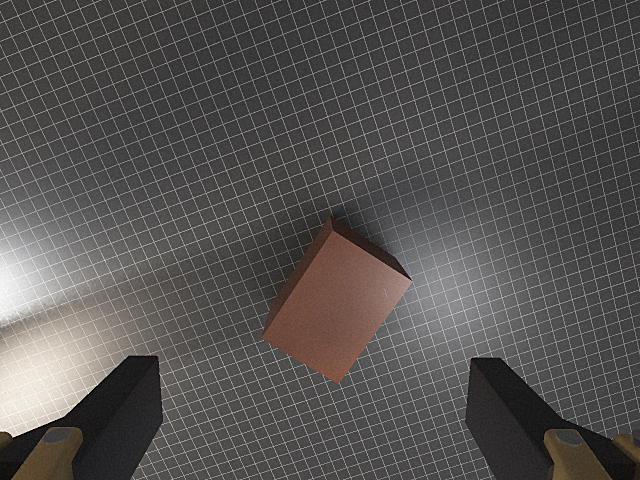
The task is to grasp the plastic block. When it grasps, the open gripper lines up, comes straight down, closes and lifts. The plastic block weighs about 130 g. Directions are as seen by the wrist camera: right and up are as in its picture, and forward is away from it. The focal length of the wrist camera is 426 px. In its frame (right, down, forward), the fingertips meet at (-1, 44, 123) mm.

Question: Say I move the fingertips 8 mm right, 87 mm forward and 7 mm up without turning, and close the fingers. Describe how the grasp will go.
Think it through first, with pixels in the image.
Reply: Open fingertips: (242, 313) and (422, 315)
Their height above the table: 50 mm
Way in: clear.
Between the pads: nothing. They close 3 mm short of it.
Answer: The fingers miss it, and close on air.
